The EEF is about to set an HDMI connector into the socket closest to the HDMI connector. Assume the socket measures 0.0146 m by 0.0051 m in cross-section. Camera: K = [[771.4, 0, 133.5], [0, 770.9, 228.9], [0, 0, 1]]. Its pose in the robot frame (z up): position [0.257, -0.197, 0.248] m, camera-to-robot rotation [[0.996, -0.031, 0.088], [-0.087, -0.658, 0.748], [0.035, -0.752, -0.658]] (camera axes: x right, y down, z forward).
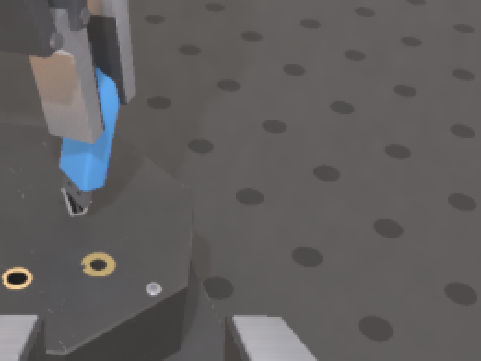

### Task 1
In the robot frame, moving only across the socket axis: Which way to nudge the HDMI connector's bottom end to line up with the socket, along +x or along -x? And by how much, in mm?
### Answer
-x, 0.6 mm
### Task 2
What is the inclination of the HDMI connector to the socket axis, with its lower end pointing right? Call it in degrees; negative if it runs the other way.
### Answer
-8
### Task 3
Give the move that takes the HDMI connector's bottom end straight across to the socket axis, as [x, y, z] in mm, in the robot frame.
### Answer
[-0.6, 8.0, 0.0]
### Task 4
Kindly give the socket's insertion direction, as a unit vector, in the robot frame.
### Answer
[0.00, 0.00, -1.00]
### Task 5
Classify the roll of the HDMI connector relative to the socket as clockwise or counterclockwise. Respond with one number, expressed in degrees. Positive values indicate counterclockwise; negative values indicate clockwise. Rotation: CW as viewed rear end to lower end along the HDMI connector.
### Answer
20
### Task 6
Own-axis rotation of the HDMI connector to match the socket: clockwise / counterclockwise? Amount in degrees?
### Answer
clockwise, 20 degrees
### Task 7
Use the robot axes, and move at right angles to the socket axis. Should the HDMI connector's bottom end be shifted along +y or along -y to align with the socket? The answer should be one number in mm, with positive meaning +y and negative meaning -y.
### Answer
8.0
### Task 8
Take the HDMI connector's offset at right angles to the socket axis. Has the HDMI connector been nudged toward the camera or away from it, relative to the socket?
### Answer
Toward it
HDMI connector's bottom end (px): (77, 196)
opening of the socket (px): (75, 200)
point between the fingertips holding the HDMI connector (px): (93, 113)
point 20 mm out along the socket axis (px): (74, 157)
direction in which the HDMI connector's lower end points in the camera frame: [-0.18, 0.77, 0.61]
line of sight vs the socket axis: 51 degrees
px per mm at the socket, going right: 2.7
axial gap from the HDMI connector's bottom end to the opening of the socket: 8.2 mm
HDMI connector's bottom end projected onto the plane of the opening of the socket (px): (78, 214)
